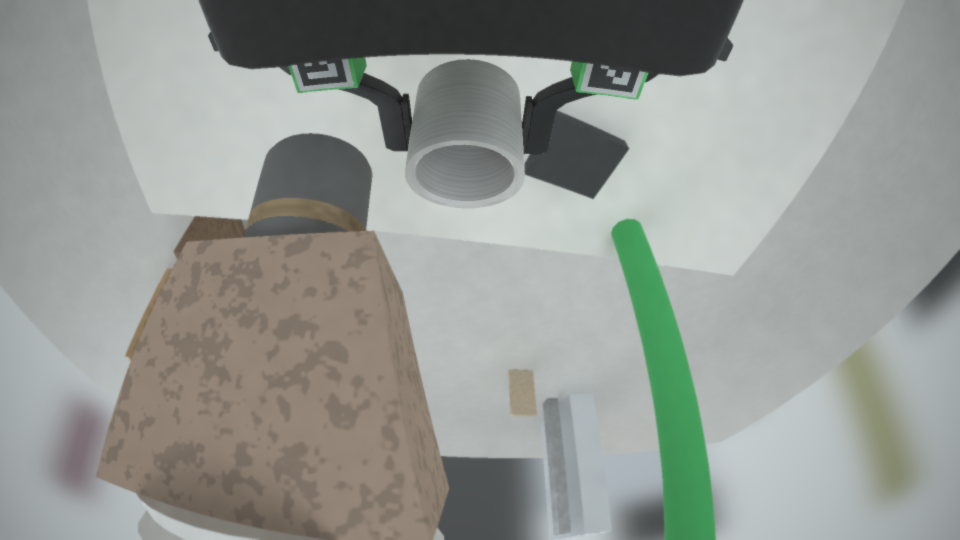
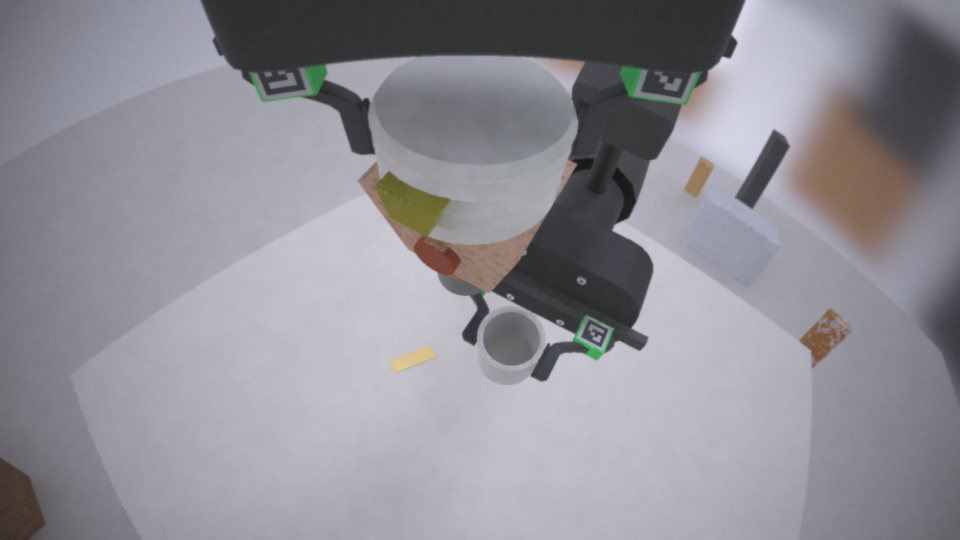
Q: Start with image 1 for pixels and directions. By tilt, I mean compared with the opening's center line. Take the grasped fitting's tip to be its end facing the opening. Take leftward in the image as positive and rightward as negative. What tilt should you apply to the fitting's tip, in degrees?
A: -2.5°
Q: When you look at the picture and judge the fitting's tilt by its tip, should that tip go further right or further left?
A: The tip should go further right.
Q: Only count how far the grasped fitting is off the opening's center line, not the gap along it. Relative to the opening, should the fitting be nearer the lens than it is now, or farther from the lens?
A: Farther
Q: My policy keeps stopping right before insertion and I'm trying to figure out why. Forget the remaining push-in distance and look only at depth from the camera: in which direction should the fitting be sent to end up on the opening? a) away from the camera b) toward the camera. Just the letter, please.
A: a
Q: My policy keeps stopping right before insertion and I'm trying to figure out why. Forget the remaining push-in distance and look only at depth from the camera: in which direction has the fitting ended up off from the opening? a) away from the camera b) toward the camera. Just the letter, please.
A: b
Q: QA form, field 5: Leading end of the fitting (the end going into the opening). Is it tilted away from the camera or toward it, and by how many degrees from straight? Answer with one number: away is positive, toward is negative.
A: 1.5°
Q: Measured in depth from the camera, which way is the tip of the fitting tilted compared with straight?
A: Away from the camera
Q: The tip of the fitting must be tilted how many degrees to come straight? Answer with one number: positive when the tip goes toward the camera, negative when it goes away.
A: +1.5°
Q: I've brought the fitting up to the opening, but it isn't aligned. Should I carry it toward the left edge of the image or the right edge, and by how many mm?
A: The right edge, 36.8 mm
